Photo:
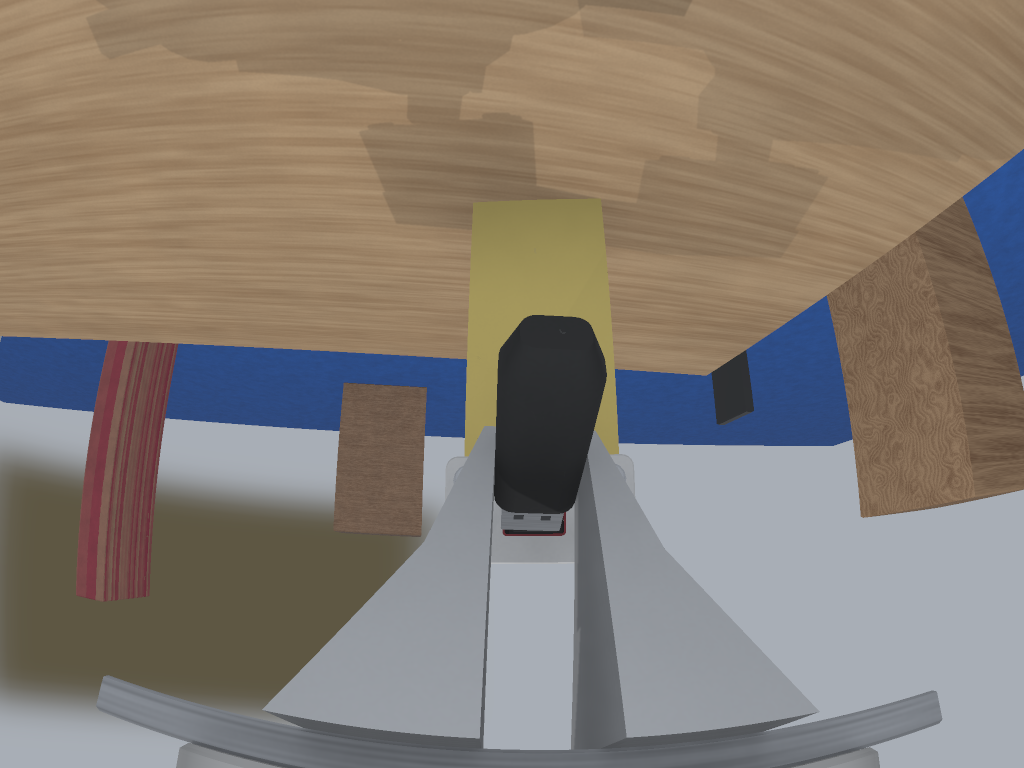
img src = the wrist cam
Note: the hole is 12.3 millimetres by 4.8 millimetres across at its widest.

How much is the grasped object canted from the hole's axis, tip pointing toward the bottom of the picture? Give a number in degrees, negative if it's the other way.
25

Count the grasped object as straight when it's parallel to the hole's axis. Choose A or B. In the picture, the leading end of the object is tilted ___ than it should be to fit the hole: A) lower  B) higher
A

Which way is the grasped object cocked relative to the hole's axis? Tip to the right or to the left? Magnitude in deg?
left, 6°

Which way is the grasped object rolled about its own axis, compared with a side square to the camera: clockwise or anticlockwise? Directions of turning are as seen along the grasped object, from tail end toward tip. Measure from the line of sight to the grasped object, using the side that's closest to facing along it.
anticlockwise

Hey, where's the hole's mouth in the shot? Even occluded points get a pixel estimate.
(534, 522)

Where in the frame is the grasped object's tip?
(530, 521)

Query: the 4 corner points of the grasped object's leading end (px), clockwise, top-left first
(501, 510), (559, 512), (559, 531), (500, 529)

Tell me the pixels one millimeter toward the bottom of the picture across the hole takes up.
4.8

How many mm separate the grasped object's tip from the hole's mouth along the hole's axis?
Can't tell exactly when looking along the axis: probably 0 to 6 mm. A side view would help.

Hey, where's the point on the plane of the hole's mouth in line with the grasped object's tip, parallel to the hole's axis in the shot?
(530, 521)
